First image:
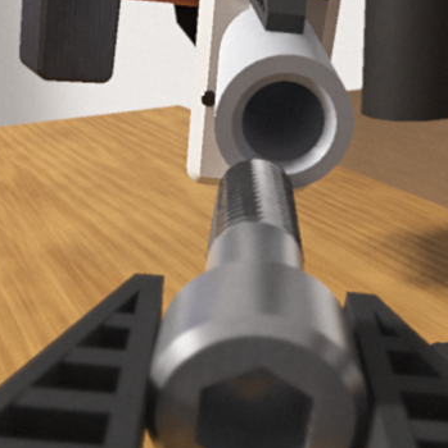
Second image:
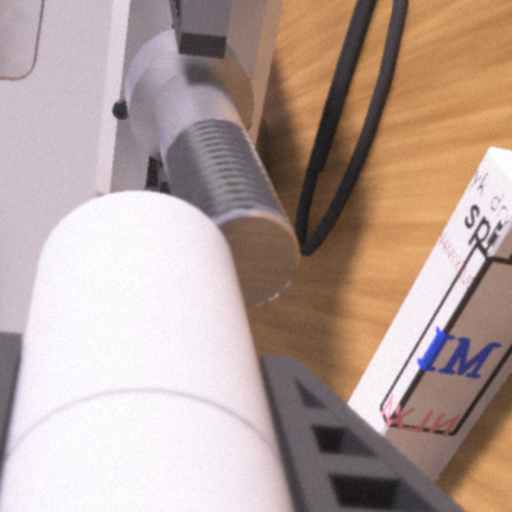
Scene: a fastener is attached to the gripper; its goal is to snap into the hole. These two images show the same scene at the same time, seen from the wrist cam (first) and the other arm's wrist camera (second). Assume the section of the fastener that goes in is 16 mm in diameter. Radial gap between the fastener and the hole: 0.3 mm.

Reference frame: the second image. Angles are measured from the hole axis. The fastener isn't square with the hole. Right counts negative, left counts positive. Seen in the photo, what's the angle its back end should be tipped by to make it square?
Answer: -3°
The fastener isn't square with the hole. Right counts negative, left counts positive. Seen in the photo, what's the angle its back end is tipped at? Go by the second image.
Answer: 3°
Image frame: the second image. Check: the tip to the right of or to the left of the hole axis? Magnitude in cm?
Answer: Right, 1.52 cm
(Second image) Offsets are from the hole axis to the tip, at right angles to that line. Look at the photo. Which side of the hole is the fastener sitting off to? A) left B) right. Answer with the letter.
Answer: B
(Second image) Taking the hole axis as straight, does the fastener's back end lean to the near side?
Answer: Yes
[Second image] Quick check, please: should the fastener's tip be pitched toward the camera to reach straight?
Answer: Yes
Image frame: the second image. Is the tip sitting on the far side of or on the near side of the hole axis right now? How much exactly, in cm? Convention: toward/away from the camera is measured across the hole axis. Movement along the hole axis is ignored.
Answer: 0.00 cm
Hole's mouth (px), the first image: (283, 125)
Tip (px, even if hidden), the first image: (254, 194)
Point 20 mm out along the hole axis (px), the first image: (290, 158)
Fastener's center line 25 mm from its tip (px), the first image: (254, 239)
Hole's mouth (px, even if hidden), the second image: (135, 283)
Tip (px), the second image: (244, 263)
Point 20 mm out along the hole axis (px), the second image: (133, 223)
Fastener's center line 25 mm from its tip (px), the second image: (218, 187)
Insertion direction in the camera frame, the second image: [-0.04, 0.51, -0.86]
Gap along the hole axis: 0.10 cm
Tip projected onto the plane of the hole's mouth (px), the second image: (245, 266)
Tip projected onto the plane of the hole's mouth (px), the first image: (254, 192)
